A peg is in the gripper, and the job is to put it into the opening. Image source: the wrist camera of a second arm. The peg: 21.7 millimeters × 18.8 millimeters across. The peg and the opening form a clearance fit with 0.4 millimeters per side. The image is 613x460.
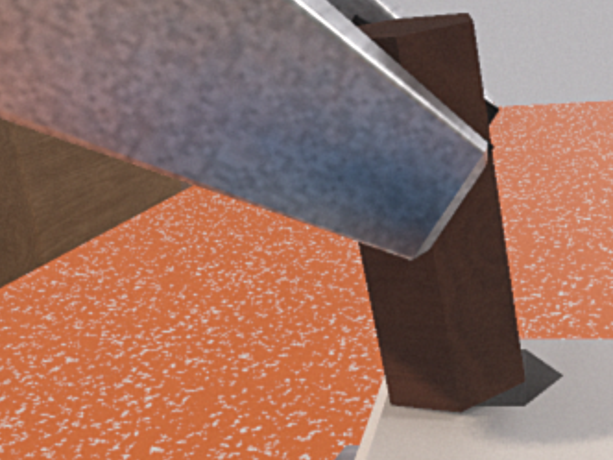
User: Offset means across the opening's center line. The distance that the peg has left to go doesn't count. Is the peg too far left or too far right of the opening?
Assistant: left
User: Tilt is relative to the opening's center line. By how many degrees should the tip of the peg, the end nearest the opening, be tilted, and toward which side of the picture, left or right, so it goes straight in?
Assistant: 7° to the left
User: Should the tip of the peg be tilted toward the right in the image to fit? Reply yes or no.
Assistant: no
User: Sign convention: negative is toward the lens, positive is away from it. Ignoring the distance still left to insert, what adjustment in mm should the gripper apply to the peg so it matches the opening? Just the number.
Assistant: 3
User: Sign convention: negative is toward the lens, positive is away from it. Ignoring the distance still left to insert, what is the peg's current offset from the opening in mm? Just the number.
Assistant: -3
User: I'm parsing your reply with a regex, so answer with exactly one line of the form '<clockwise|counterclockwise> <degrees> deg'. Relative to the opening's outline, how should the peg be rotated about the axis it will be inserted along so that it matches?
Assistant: counterclockwise 23 deg
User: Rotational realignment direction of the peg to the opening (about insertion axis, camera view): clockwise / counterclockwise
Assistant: counterclockwise
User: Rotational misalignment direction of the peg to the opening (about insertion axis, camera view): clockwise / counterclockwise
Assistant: clockwise
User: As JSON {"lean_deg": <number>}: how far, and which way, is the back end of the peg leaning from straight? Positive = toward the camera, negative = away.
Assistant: {"lean_deg": 2}
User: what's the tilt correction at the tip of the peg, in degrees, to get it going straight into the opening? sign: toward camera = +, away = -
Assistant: +2°
